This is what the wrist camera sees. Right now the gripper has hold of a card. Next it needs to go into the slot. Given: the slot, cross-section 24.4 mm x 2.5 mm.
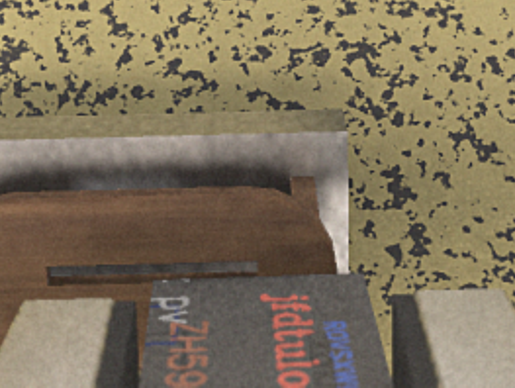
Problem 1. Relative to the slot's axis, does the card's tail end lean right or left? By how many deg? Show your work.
Leading end at [258, 284]
20 mm back along its center line: [264, 378]
If it were straight, that would be at [260, 387]
The difference has a component of 3.6 px right
At about 10.26 px/mm, that's 3.6 / 10.26 = 0.4 mm
Its tail end leans asin(0.4 / 20) = 1° that way, so its leading end points left
Final answer: right, 1 degree
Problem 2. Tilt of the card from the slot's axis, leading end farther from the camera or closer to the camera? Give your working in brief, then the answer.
If it were straight, the card would be seen about 28° from end-on
It's seen about 26° from end-on
Its tail end leans 28 - 26 = 2° closer to the camera, so its leading end points farther from the camera
Final answer: farther
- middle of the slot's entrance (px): [152, 273]
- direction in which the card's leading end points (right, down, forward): [-0.03, -0.15, 0.99]
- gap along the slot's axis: 1.3 mm
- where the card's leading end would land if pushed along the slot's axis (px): [258, 278]
